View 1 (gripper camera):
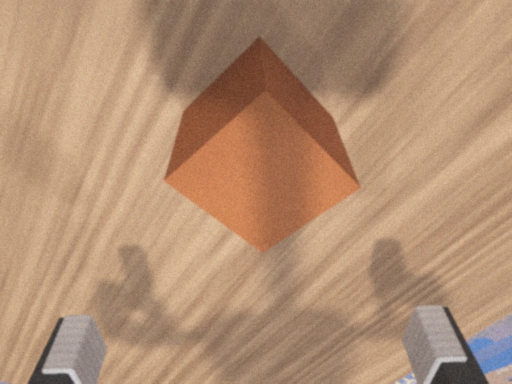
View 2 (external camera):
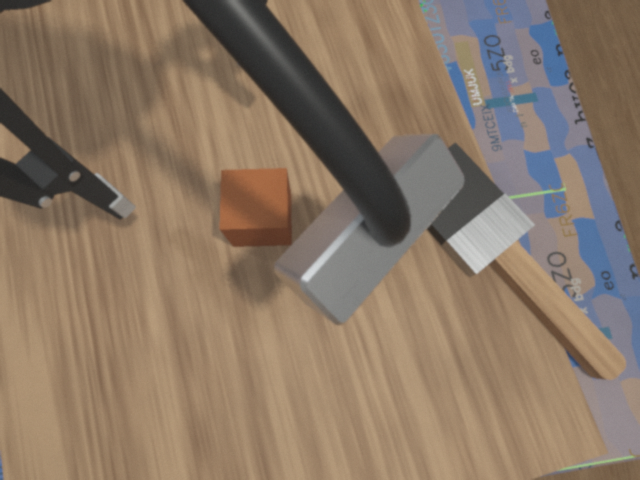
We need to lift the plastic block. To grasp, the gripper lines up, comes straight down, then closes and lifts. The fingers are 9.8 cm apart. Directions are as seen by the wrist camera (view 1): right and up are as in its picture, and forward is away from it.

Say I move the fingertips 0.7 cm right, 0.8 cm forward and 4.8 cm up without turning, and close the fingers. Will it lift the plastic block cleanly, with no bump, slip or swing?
No
